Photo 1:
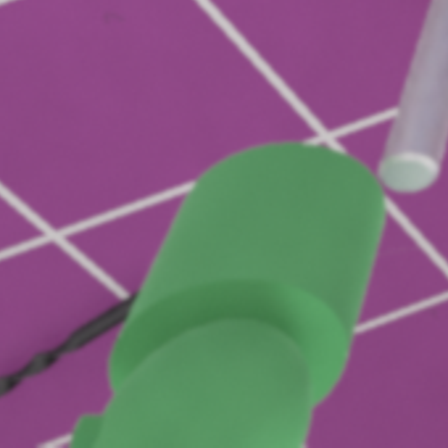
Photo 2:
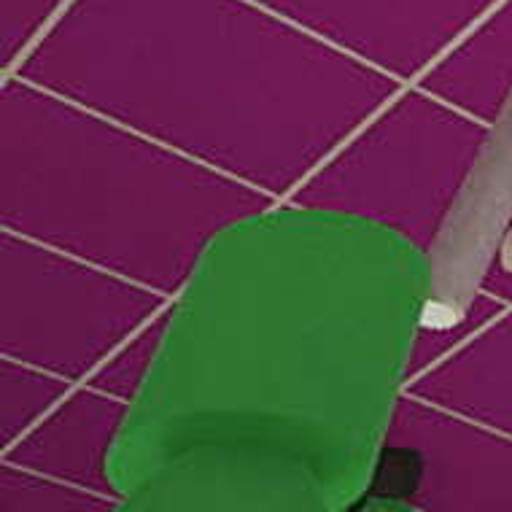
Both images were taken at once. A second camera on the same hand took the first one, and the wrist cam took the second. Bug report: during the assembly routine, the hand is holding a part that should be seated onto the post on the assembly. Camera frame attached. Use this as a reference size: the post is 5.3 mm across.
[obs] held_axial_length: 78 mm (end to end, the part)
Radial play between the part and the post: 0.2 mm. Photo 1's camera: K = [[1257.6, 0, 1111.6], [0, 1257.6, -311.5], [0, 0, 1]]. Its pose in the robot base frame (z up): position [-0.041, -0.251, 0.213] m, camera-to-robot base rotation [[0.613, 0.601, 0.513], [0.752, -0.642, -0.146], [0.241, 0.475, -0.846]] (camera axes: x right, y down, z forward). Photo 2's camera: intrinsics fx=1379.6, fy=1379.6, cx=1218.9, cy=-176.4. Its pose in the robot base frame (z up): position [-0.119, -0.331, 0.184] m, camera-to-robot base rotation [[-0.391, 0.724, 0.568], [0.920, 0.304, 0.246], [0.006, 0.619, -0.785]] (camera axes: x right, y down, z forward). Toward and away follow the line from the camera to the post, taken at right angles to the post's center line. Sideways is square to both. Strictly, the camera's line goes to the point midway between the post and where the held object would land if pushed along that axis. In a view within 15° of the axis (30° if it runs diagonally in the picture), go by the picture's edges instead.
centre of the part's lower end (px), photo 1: (286, 213)
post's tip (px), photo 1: (407, 175)
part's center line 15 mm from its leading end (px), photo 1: (239, 338)
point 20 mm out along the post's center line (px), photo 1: (352, 364)
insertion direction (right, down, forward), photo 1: [-0.24, -0.48, 0.85]
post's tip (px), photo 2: (430, 314)
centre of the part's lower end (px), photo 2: (320, 269)
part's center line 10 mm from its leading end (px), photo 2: (277, 380)
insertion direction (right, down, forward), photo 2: [-0.01, -0.62, 0.79]
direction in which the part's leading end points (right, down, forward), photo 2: [-0.17, -0.61, 0.77]
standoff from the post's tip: 1 mm
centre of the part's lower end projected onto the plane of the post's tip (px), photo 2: (329, 254)
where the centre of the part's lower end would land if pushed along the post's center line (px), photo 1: (291, 201)

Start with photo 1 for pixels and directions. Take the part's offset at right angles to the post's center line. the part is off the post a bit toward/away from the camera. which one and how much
away, 5 mm

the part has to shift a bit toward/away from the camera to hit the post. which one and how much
toward, 5 mm

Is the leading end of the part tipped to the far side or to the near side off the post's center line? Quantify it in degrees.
9 deg to the far side

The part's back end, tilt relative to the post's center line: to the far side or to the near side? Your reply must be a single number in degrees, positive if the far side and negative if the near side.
-9

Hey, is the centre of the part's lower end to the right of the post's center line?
no

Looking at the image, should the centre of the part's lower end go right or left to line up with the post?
right
